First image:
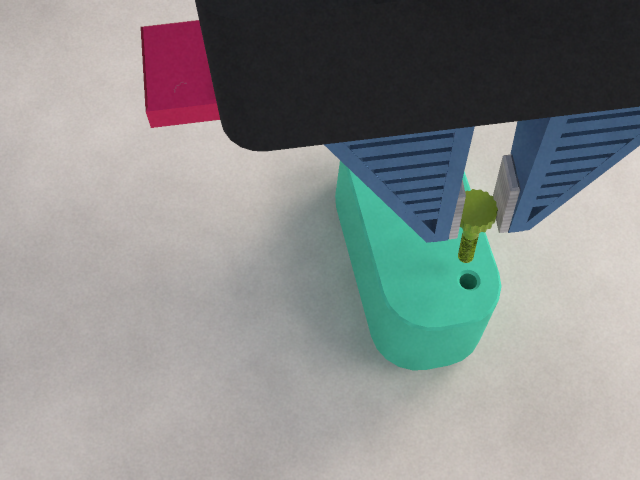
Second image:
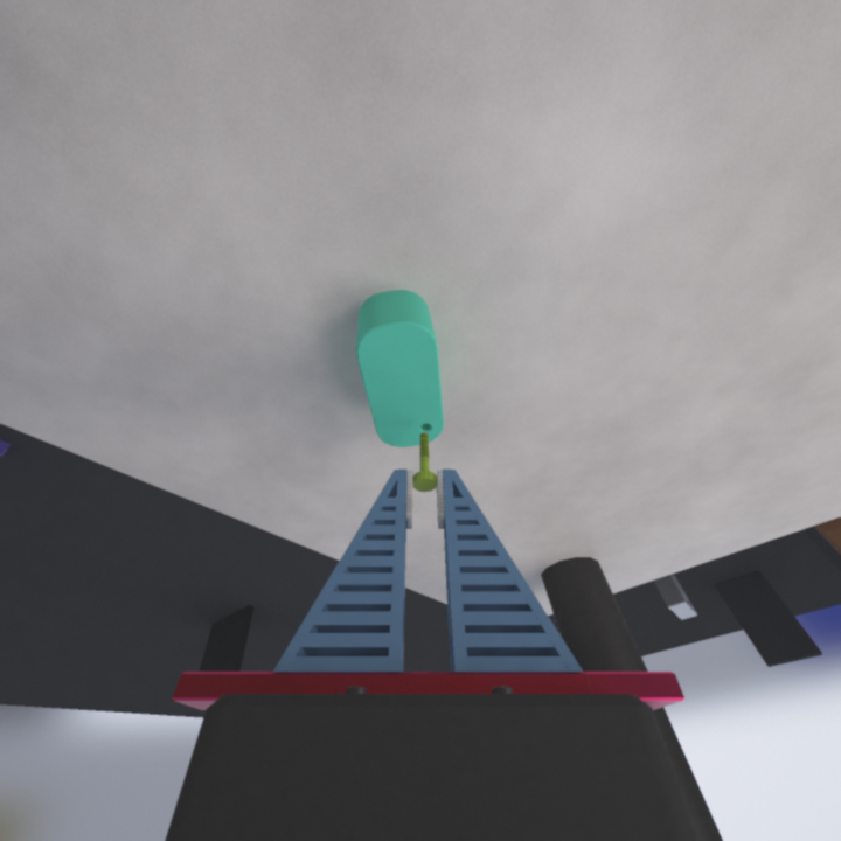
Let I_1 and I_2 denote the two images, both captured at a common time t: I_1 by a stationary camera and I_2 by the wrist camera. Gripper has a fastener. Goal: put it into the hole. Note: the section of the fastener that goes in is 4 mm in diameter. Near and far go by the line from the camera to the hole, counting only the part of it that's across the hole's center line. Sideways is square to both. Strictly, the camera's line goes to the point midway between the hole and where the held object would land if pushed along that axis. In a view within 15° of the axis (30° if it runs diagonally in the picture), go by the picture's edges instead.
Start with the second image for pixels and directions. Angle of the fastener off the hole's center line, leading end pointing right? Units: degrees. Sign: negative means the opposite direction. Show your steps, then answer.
Leading end at [424, 435]
20 mm back along its center line: [424, 472]
If it were straight, that would be at [429, 471]
The difference has a component of 4.8 px left
At about 2.52 px/mm, that's 4.8 / 2.52 = 1.9 mm
Its rear end leans asin(1.9 / 20) = 5° that way, so its leading end points right
=> +5
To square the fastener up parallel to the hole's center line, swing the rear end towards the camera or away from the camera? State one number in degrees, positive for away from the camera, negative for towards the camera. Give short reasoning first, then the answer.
If it were straight, the fastener would be seen about 46° from end-on
It's seen about 48° from end-on
Its rear end leans 48 - 46 = 2° away from the camera, so its leading end points towards the camera
=> -2
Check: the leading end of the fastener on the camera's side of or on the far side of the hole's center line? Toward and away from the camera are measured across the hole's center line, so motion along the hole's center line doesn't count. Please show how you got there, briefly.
The second image: leading end at [424, 435], hole at [425, 428]
The first image: leading end at [465, 256], hole at [468, 280]
Let g be the gap along the axis, d the offset away from the second image's camera, and s the offset to the right in the second image
s ≈ -1.2 mm
In the second image it looks 3.0 mm out along the axis: 0.71 g + 0.71 d = 3.0
In the first image it looks 5.2 mm out along the axis: 0.48 g - 0.71 d + 0.52 s = 5.2
Solving: g = 7.4 mm, d = -3.2 mm
=> camera's side
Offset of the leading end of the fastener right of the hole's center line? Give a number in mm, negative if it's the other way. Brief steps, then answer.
Leading end at [424, 435], hole at [425, 428]
Gap along the axis ≈ 7.4 mm
Pushed straight in, it lands at [422, 423]
Its miss has a component of 2.7 px left
Scale that way ≈ 2.22 px/mm
Offset = 2.7 / 2.22 = 1.2 mm
=> -1.2
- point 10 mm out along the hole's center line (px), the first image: [476, 261]
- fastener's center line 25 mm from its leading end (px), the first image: [476, 209]
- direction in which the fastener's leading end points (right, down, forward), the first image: [0.03, 0.43, 0.90]
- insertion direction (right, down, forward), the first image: [-0.06, 0.48, 0.88]
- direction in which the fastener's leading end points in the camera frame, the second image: [0.00, -0.72, 0.70]
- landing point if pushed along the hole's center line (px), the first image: [460, 269]
